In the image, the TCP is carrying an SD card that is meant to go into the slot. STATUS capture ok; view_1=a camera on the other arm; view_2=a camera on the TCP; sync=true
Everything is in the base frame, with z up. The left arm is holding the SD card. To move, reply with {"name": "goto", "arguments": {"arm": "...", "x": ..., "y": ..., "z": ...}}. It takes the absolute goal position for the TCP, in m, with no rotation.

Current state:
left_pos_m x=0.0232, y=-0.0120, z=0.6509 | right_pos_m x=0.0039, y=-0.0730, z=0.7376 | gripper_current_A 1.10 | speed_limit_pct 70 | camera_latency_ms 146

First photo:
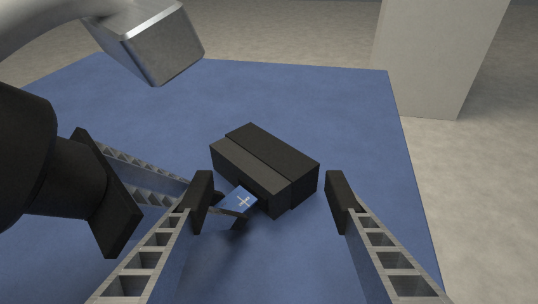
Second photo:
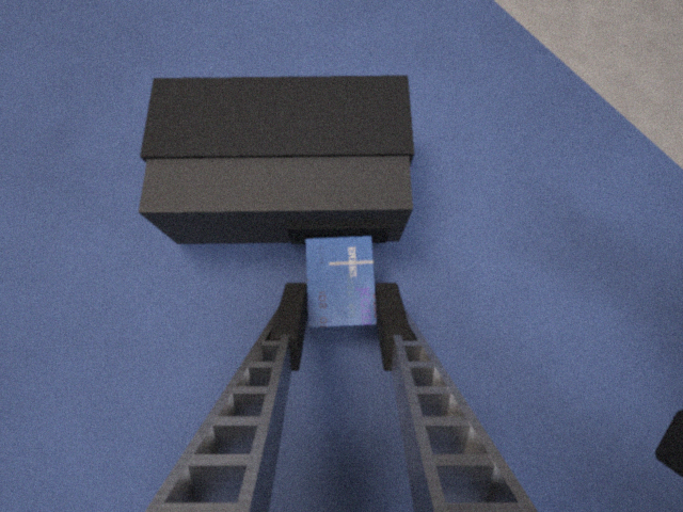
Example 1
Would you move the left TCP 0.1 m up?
{"name": "goto", "arguments": {"arm": "left", "x": 0.0232, "y": -0.0120, "z": 0.7509}}
